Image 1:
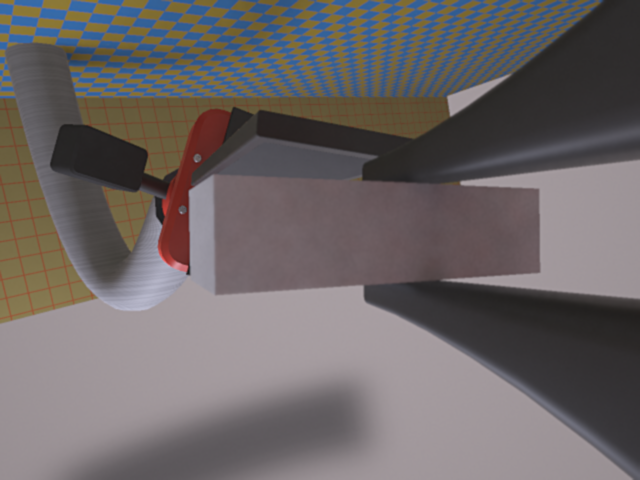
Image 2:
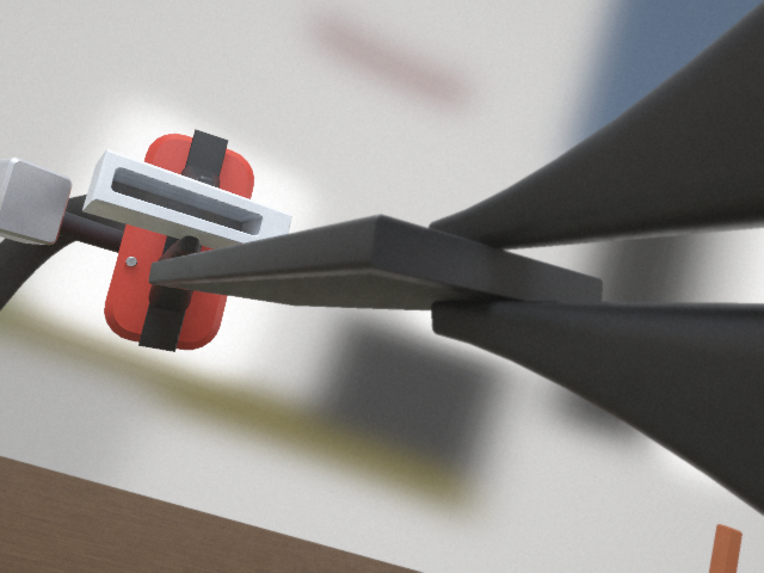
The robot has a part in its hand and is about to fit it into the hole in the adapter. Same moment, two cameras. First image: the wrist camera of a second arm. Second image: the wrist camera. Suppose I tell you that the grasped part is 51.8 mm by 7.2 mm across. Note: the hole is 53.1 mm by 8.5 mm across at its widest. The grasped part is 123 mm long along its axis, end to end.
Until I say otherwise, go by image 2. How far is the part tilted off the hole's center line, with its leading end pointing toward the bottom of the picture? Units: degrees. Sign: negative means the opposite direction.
0
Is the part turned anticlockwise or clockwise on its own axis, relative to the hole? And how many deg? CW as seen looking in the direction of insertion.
5° anticlockwise
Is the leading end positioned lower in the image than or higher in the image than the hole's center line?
lower
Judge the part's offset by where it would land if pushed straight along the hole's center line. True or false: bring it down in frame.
False
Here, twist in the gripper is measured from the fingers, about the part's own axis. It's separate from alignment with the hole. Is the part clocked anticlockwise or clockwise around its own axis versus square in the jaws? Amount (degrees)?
11° clockwise
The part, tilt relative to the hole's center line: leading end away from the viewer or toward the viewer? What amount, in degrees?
0°
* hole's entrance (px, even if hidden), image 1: (323, 233)
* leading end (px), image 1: (346, 138)
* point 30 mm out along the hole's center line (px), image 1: (282, 234)
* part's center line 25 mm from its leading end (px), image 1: (312, 153)
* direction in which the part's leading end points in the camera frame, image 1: [0.41, 0.00, -0.91]
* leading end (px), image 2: (229, 285)
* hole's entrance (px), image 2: (193, 204)
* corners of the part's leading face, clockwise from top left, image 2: (151, 261), (298, 287), (295, 306), (147, 283)
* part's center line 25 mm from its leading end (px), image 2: (258, 284)
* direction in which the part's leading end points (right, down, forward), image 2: [-0.59, 0.02, 0.81]
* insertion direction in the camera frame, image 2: [-0.58, 0.02, 0.81]
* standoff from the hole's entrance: 16 mm
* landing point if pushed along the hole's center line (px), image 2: (214, 286)
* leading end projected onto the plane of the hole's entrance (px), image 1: (375, 125)
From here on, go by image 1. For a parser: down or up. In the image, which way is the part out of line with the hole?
up
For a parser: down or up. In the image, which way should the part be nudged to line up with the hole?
down
